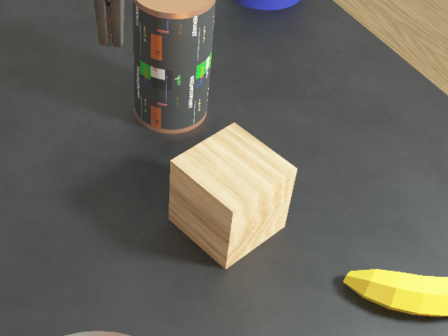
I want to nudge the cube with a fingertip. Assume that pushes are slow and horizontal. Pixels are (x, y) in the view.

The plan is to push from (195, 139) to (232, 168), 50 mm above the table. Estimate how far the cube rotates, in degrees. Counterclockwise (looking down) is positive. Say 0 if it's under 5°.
-19
